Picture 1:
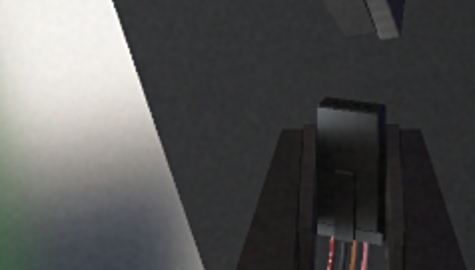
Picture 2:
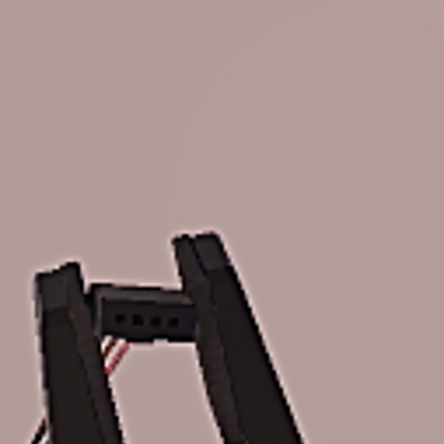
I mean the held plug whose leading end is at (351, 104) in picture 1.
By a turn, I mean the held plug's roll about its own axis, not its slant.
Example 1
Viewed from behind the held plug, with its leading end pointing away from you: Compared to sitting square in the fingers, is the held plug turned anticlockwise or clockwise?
Anticlockwise

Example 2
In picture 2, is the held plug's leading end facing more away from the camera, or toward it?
Toward
